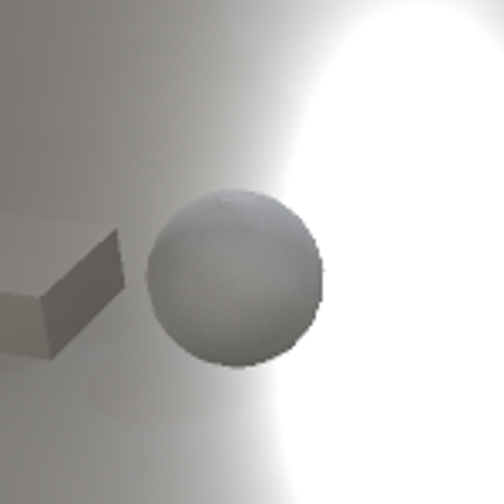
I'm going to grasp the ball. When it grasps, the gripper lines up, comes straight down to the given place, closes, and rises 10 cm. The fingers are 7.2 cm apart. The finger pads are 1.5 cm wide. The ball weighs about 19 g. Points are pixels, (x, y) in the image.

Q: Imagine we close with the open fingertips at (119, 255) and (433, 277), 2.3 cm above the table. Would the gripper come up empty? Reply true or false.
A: false
